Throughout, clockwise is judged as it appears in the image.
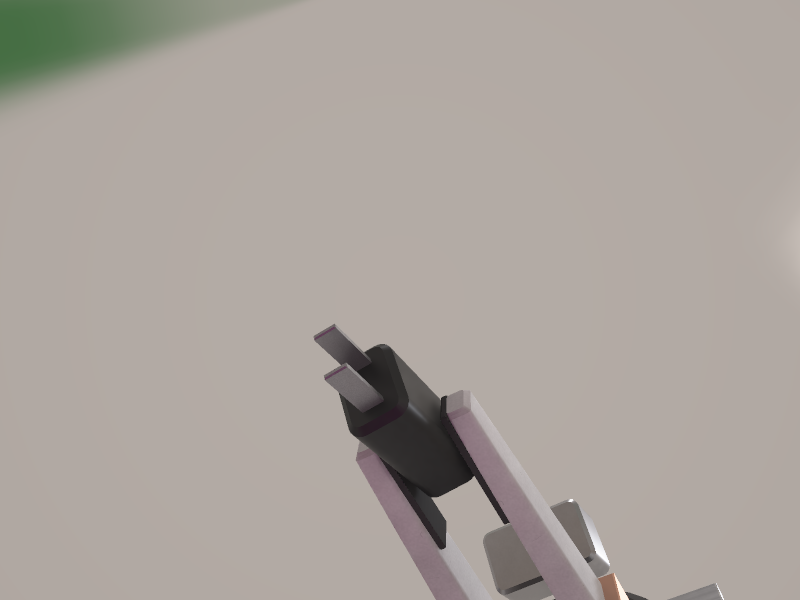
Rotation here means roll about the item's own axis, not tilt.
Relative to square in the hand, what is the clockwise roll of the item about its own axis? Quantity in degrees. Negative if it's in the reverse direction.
-6
